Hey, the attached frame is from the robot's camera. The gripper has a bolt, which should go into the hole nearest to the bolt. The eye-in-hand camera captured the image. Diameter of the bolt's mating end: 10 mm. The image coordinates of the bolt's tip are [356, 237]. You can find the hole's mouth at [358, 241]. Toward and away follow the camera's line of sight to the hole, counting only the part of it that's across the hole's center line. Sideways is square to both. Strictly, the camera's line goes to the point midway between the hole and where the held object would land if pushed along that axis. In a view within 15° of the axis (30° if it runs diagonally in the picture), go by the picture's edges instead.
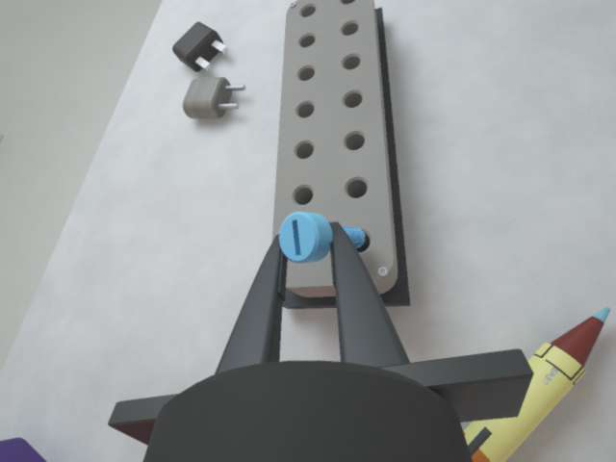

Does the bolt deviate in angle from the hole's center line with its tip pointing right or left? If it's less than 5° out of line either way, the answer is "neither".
right
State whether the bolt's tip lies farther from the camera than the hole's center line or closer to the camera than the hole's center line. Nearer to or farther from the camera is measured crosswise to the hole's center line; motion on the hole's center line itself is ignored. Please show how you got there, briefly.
Tip at [356, 237], hole at [358, 241]
Gap along the axis ≈ 8.2 mm
Pushed straight in, it lands at [359, 243]
Its miss has a component of 1.6 px closer to the camera
Scale that way ≈ 1.9 px/mm
Offset = 1.6 / 1.9 = 0.8 mm
Answer: closer
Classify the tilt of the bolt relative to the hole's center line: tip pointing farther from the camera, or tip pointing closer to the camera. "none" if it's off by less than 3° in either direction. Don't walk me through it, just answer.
farther
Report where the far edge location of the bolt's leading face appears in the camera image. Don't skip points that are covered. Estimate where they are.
[350, 229]
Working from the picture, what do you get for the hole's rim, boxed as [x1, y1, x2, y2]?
[347, 231, 369, 252]
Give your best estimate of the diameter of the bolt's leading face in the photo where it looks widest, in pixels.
20 px
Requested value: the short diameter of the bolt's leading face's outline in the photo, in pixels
18 px
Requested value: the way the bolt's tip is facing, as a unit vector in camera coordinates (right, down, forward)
[0.62, 0.02, 0.79]
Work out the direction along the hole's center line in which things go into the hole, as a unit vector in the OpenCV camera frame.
[0.31, 0.35, 0.88]
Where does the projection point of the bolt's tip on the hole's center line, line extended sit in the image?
[355, 235]
